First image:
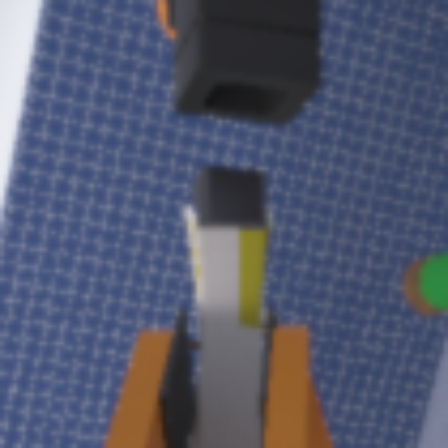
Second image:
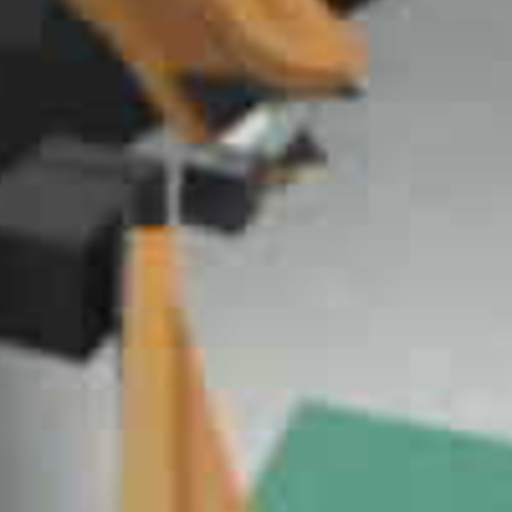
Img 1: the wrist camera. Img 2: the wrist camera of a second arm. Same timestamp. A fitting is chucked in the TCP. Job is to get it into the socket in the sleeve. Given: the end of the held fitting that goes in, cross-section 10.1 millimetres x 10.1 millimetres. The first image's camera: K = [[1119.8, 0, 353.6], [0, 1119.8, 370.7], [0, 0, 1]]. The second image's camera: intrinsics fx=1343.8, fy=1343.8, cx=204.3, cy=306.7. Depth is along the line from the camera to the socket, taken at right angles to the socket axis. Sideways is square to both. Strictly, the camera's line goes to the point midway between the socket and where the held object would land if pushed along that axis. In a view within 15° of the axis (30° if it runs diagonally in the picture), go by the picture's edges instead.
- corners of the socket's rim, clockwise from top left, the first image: (217, 80), (292, 90), (271, 116), (200, 107)
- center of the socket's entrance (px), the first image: (245, 99)

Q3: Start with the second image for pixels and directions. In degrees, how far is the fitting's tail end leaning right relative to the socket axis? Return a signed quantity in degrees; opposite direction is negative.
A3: 0

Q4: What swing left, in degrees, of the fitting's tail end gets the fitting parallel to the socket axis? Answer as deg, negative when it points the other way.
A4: 0
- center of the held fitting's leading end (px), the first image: (229, 177)
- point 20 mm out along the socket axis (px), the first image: (244, 240)

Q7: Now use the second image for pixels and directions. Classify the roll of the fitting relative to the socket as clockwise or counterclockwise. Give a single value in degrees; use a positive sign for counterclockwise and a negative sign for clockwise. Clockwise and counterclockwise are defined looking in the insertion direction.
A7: 5
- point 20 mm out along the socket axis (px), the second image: (169, 144)

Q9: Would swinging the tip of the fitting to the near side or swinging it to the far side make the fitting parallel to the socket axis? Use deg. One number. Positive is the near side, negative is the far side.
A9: -1

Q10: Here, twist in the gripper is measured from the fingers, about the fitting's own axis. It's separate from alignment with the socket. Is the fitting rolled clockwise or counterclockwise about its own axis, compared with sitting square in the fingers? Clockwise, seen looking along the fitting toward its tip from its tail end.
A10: clockwise
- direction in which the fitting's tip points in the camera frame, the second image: [-0.37, 0.50, -0.78]
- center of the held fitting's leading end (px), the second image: (210, 200)
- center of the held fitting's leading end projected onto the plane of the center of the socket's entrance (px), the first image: (229, 126)
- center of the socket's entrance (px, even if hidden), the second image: (108, 206)
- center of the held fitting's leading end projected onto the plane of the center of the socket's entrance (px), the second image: (187, 227)
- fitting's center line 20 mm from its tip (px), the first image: (229, 311)
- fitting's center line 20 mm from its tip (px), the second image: (261, 141)

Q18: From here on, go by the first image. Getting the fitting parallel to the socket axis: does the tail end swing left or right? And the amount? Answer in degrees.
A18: 1° left

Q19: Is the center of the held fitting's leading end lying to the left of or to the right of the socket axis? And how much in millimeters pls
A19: 2.3 mm left

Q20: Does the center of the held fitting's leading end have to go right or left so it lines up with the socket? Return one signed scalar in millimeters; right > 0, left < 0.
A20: 2.3
